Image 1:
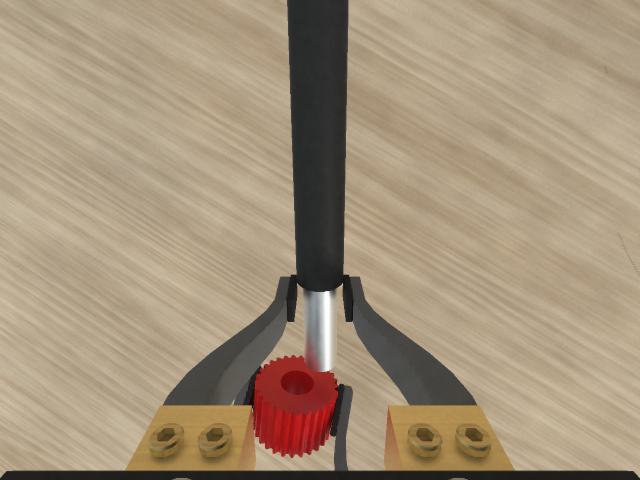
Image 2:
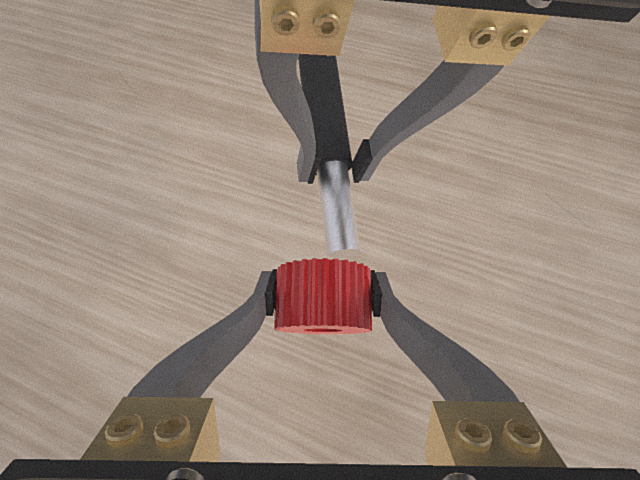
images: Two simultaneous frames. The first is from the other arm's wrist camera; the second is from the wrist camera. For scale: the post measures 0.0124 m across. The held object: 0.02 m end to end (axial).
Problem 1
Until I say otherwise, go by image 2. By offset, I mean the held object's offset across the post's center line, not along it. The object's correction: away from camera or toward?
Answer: Away from the camera.
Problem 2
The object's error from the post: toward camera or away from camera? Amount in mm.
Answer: Toward camera, 6 mm.
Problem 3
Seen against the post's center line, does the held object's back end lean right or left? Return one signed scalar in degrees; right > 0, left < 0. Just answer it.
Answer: -7
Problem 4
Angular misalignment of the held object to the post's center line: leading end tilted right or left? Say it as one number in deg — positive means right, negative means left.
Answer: 7
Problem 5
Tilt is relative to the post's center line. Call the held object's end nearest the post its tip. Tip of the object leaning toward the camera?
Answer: No
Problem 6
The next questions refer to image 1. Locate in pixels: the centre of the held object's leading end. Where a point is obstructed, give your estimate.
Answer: [297, 382]
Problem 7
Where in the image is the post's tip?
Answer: [320, 360]
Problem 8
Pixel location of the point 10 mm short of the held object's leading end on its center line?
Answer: [294, 402]
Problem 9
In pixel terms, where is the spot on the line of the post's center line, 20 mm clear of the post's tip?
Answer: [320, 400]
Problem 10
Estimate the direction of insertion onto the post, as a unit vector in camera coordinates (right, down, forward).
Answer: [-0.01, -0.93, -0.37]
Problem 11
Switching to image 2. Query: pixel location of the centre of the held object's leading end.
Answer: [323, 270]
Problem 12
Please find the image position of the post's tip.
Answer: [343, 253]
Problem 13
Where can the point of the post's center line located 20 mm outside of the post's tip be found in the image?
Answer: [351, 308]
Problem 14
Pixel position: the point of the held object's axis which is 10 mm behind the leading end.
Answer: [323, 299]
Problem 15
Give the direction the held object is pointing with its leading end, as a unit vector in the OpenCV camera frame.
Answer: [0.01, -0.95, 0.33]
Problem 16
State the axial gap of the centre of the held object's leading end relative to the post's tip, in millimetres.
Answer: 7 mm
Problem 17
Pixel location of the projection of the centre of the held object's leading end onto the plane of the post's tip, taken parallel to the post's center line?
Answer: [321, 252]
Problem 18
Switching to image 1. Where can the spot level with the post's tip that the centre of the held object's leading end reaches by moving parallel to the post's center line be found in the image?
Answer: [296, 368]
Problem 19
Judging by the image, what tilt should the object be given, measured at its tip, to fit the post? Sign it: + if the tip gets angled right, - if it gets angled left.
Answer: -7°
